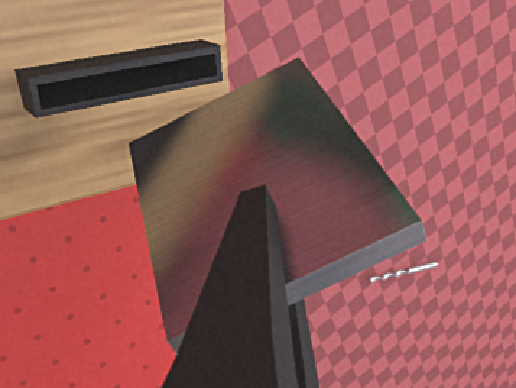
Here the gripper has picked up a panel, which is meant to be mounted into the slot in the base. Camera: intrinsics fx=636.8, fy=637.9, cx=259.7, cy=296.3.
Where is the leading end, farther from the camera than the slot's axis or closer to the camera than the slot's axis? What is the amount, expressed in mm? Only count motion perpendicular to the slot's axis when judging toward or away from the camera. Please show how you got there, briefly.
Leading end at (216, 108), slot at (133, 79)
Gap along the axis ≈ 20.8 mm
Pushed straight in, it lands at (186, 94)
Its miss has a component of 54.5 px farther from the camera
Scale that way ≈ 2.82 px/mm
Offset = 54.5 / 2.82 = 19.3 mm
=> 19.3 mm farther
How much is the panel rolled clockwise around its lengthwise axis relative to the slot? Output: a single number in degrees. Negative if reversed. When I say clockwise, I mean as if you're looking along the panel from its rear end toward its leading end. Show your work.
Across its leading end, its midline runs from (132, 150) to (302, 65)
Matched to the slot, that would run from (120, 116) to (306, 100)
So it's rolled about 23° counterclockwise
=> -23
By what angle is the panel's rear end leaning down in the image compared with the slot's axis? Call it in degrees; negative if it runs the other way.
18
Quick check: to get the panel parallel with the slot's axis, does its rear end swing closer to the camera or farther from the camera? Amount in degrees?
11 degrees farther
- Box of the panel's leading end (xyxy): [128, 56, 305, 157]
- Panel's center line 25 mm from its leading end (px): (233, 146)
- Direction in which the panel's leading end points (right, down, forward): [-0.24, -0.65, 0.72]
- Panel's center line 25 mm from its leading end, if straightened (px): (259, 128)
